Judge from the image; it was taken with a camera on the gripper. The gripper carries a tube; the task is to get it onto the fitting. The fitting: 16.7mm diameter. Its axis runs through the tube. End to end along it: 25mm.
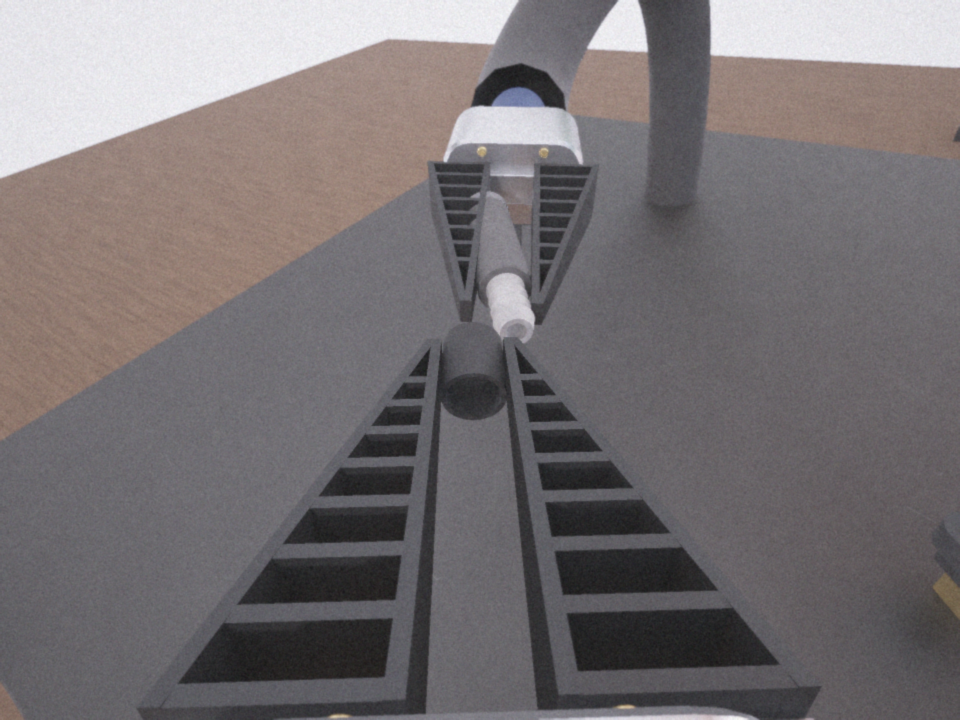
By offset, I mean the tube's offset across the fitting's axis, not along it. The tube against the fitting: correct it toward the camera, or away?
away
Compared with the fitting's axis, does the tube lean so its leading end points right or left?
right
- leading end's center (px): [472, 345]
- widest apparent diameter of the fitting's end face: 33 px
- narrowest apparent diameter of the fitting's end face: 26 px
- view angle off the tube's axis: 39.4°
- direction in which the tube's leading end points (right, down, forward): [-0.03, -0.66, 0.75]
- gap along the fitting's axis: 22.1 mm
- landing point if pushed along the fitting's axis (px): [466, 307]
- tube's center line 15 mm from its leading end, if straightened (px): [477, 374]
